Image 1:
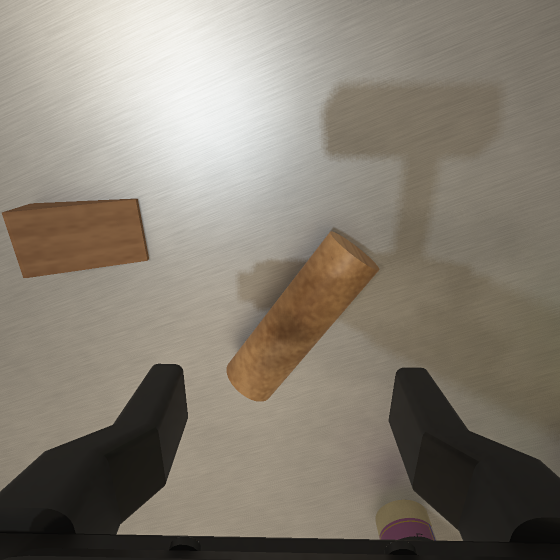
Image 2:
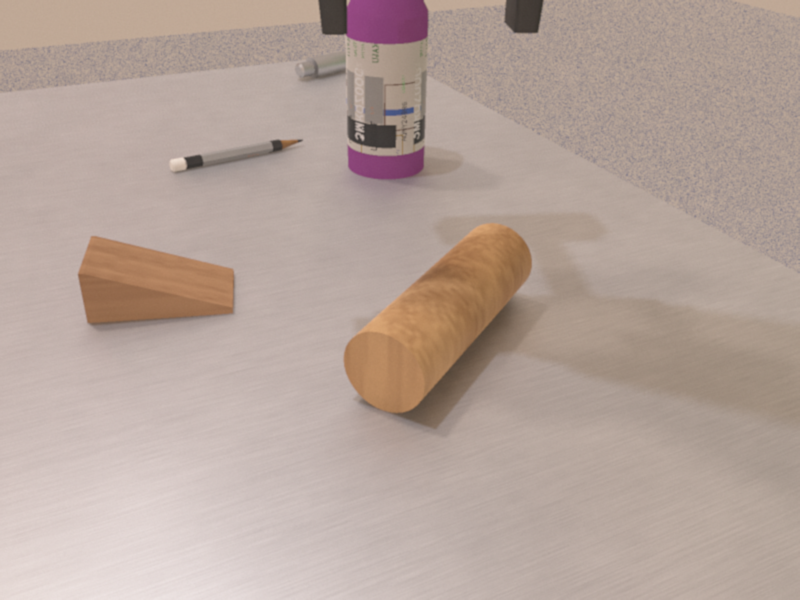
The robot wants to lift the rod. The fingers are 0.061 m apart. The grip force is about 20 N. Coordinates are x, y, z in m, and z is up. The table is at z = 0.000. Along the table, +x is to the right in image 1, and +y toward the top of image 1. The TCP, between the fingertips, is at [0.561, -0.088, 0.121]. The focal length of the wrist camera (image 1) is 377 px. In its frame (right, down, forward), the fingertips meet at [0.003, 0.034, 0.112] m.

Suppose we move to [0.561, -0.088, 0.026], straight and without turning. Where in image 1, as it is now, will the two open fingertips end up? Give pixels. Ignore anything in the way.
[229, 275] and [345, 277]

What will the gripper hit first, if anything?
The rod

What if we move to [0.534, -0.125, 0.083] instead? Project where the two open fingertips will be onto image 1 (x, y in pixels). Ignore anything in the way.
[151, 404] and [294, 406]

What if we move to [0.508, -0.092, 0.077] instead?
[83, 329] and [232, 331]

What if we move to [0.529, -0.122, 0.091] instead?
[133, 411] and [284, 414]
